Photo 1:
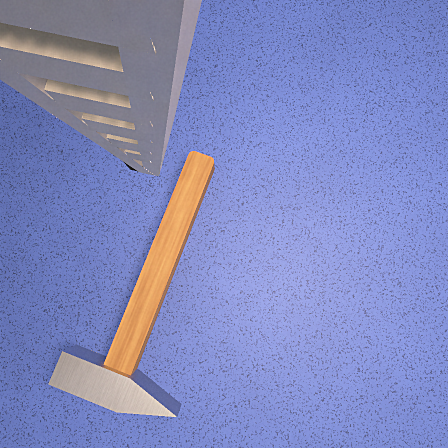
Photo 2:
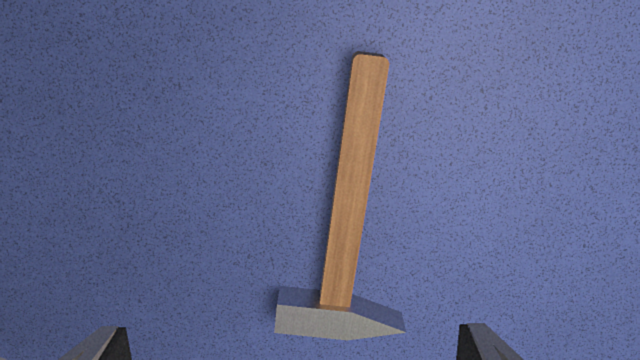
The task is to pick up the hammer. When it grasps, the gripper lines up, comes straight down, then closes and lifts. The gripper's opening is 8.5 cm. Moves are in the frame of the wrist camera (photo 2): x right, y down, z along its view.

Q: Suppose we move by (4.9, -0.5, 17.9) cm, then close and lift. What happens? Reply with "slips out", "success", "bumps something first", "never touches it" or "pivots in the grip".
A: success

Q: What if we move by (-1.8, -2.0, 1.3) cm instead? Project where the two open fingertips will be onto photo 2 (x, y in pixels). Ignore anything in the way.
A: (85, 263) and (380, 260)

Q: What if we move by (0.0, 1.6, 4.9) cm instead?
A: (182, 345) and (419, 344)

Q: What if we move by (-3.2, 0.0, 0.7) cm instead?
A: (23, 338) and (331, 335)

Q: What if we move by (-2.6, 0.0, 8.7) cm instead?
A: (146, 279) and (341, 277)
